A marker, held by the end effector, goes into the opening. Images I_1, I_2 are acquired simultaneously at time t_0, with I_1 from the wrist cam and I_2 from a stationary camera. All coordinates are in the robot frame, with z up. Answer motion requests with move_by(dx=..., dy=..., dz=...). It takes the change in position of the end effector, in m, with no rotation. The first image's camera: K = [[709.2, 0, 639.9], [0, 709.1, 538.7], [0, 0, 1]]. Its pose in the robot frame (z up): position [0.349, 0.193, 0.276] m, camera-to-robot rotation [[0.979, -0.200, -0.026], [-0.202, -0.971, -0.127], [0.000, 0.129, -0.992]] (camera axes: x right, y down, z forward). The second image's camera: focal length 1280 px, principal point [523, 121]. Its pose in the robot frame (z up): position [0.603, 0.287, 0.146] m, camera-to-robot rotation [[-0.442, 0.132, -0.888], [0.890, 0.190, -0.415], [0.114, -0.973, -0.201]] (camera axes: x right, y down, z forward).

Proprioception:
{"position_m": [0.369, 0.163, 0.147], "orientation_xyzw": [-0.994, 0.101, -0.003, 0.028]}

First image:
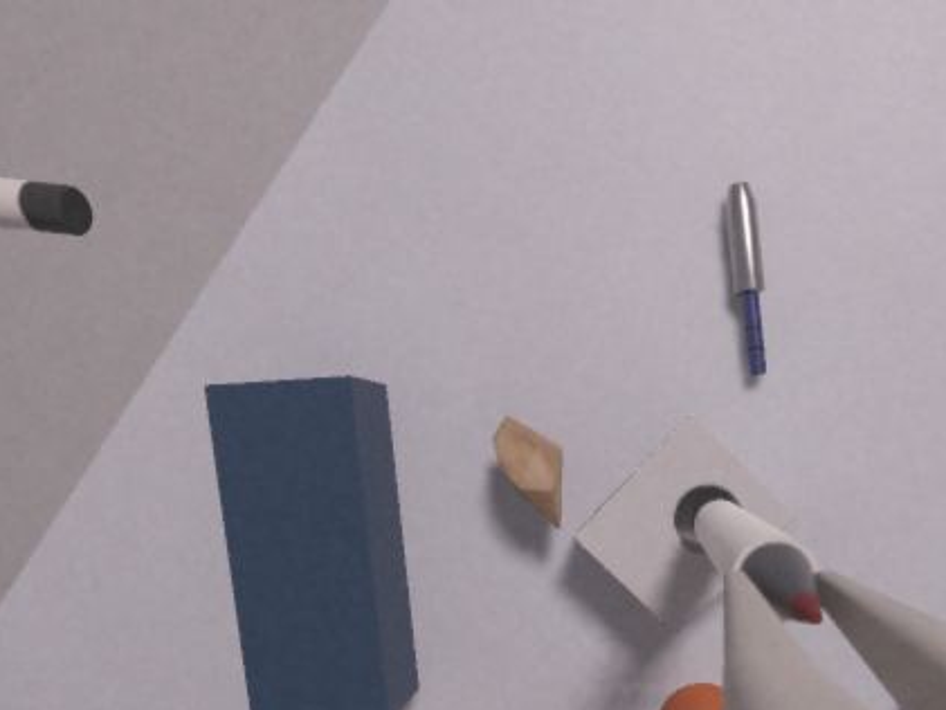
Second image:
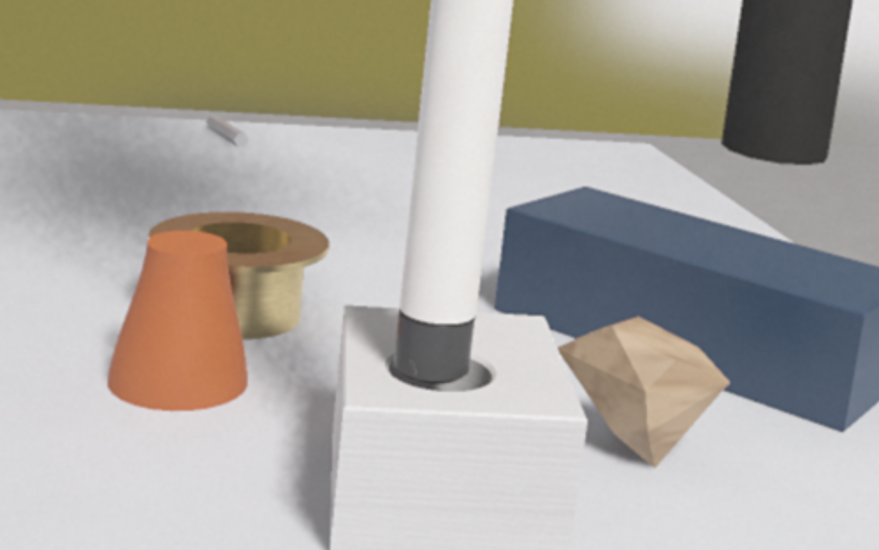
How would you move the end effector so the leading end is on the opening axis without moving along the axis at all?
move_by(dx=-0.002, dy=0.001, dz=0.000)
